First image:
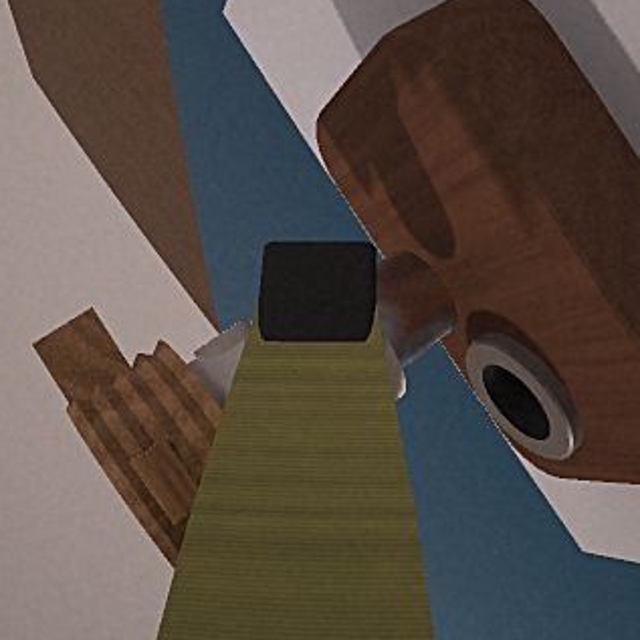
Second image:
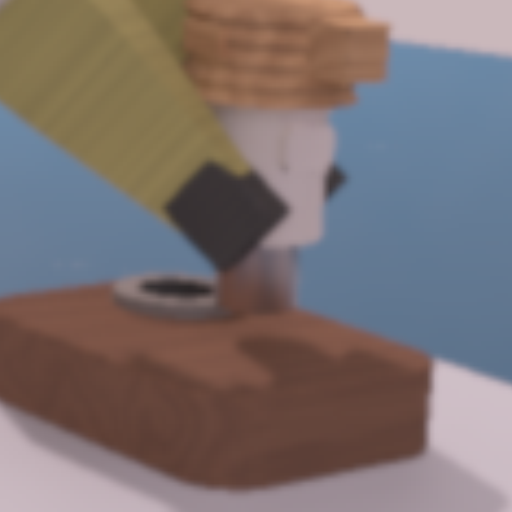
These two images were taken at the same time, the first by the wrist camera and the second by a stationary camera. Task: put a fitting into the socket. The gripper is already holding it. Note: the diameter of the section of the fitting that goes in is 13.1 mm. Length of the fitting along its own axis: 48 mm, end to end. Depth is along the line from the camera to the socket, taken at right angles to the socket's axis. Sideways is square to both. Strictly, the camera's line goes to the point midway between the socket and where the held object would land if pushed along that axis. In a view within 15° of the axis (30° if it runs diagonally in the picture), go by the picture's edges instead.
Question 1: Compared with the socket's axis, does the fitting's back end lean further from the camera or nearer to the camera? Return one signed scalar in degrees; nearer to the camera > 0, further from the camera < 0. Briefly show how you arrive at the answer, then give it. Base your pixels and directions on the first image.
If it were straight, the fitting would be seen about 67° from end-on
It's seen about 67° from end-on
Its back end leans 67 - 67 = 0°
=> 0

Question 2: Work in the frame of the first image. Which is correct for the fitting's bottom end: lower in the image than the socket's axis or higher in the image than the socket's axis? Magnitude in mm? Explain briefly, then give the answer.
Tip at (425, 289), socket at (515, 403)
Gap along the axis ≈ 2.2 mm
Pushed straight in, it lands at (437, 281)
Its miss has a component of 144.6 px toward the top of the picture
Scale that way ≈ 7.21 px/mm
Offset = 144.6 / 7.21 = 20.1 mm
=> Higher, 20.1 mm
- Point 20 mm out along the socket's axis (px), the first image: (407, 491)
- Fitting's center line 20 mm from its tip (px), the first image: (307, 373)
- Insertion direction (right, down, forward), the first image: [0.76, -0.48, 0.43]
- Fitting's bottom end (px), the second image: (255, 305)
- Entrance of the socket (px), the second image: (178, 288)
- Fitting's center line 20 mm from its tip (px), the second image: (263, 179)
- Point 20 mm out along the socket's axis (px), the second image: (184, 167)
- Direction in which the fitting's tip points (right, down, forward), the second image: [-0.07, 0.95, 0.30]
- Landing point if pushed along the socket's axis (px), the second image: (254, 318)
